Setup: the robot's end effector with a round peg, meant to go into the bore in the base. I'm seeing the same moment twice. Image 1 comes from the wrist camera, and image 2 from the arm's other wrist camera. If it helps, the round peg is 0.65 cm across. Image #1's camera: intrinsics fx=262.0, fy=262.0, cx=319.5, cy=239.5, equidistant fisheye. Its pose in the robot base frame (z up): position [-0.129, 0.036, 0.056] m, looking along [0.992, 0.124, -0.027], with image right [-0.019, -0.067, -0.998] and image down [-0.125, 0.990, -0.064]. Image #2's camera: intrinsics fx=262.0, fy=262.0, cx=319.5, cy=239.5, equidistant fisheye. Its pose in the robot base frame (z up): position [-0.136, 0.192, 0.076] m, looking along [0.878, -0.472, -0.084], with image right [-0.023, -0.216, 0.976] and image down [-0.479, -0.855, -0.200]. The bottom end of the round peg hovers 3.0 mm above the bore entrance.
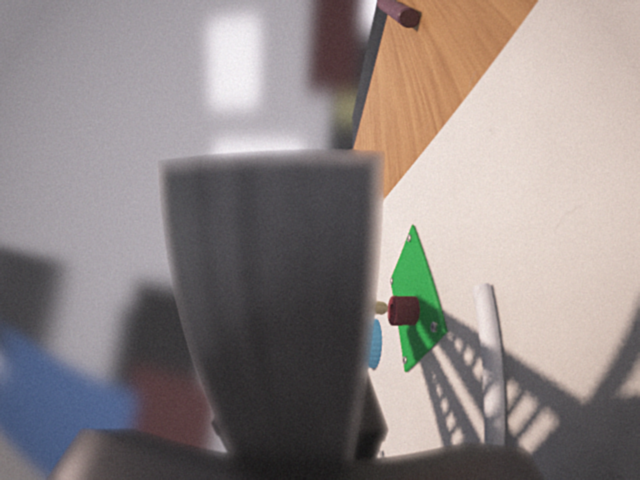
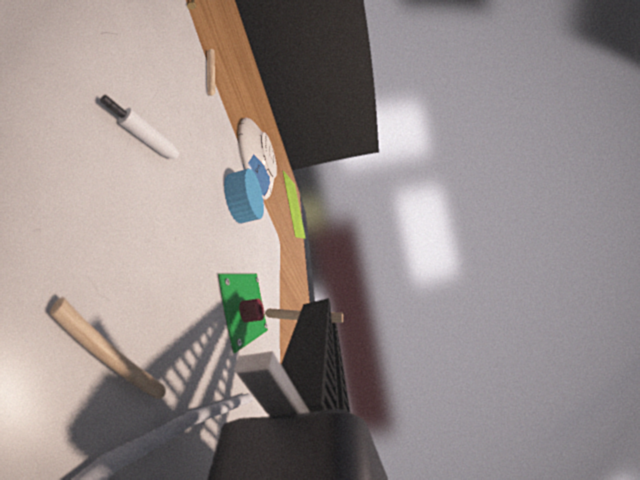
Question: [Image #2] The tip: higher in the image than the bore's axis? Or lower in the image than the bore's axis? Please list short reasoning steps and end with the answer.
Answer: Tip at [265, 312], bore at [260, 309]
Gap along the axis ≈ 3.0 mm
Pushed straight in, it lands at [261, 313]
Its miss has a component of 4.0 px down in the image
Scale that way ≈ 1.51 px/mm
Offset = 4.0 / 1.51 = 2.6 mm
Answer: lower
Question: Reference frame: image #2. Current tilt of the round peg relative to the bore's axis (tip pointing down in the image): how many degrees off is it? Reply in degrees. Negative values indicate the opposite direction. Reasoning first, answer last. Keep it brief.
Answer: Tip at [265, 312]
50 mm back along its center line: [342, 317]
If it were straight, that would be at [341, 300]
The difference has a component of 17.4 px down in the image
At about 1.59 px/mm, that's 17.4 / 1.59 = 10.9 mm
Its back end leans asin(10.9 / 50) = 13° that way, so its tip points up in the image
Answer: -13
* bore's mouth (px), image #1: [391, 310]
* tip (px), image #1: [387, 308]
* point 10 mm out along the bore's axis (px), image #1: [372, 310]
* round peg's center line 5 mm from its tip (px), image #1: [378, 307]
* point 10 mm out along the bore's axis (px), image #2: [274, 307]
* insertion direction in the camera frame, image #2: [-0.98, 0.20, 0.08]
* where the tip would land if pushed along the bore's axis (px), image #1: [393, 308]
